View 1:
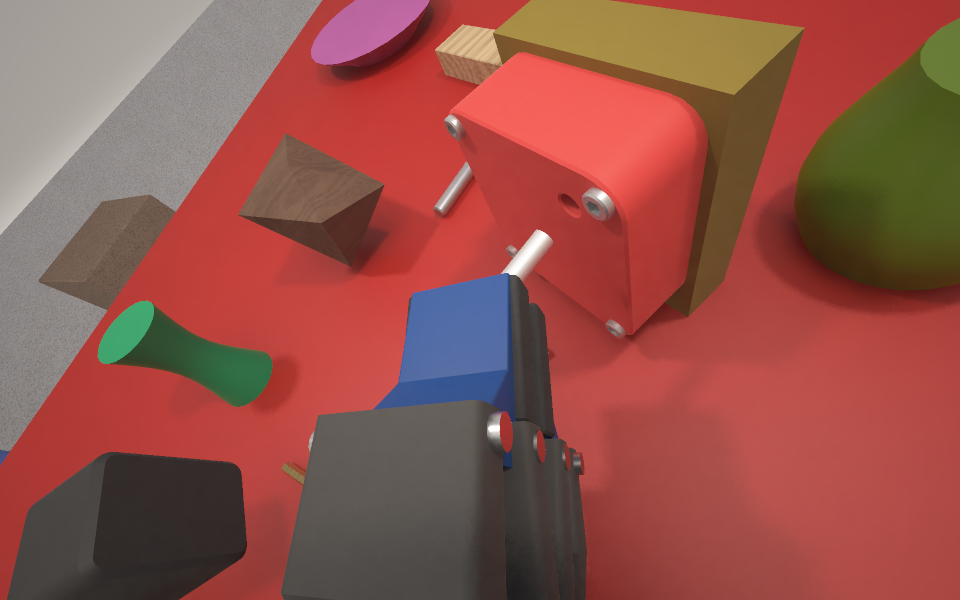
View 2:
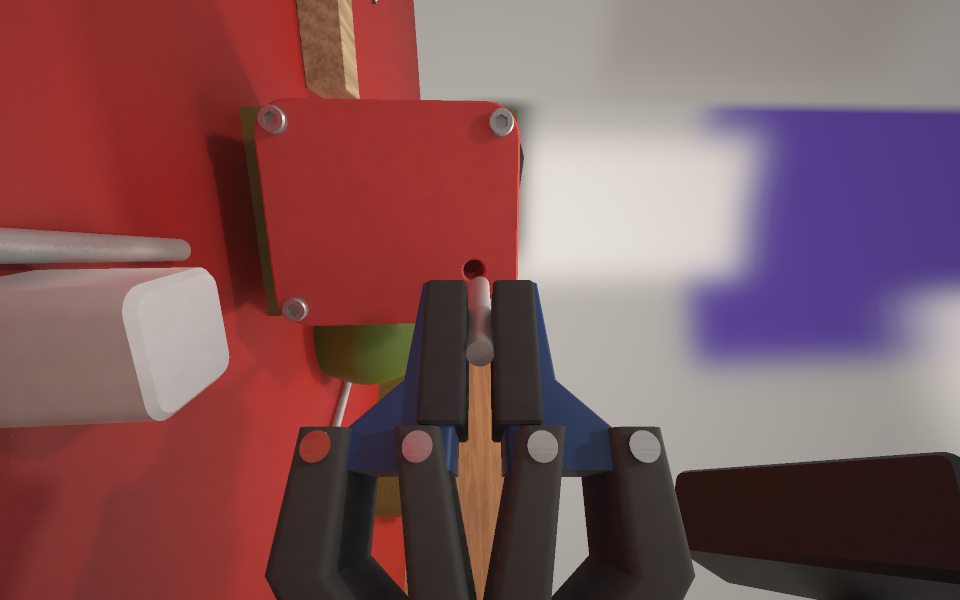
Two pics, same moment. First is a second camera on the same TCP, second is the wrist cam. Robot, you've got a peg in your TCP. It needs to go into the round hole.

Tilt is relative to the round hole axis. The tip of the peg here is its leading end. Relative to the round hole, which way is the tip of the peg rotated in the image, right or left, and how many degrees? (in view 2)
Right, 5 degrees

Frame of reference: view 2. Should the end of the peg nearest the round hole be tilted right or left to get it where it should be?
left

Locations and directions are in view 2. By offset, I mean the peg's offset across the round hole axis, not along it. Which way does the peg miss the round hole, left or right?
right

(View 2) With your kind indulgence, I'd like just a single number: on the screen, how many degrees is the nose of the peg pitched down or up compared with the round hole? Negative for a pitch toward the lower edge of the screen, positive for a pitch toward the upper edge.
+7°

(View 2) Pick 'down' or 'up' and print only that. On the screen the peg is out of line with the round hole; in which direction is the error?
down

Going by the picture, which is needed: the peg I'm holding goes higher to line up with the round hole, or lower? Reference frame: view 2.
higher

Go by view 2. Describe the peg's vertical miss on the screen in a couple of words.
Too far down
